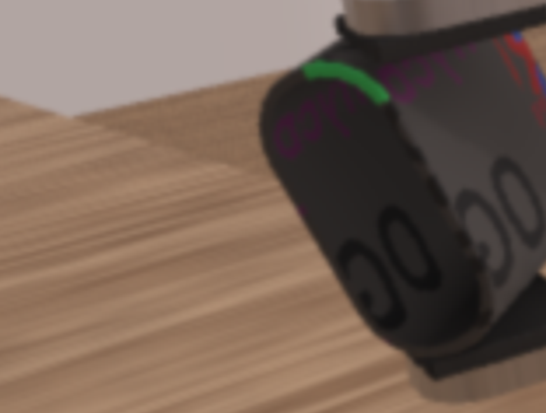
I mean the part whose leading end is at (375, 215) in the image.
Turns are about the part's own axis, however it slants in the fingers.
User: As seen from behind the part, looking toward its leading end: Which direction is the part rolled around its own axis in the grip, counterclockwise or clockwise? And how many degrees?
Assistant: Clockwise, 23 deg
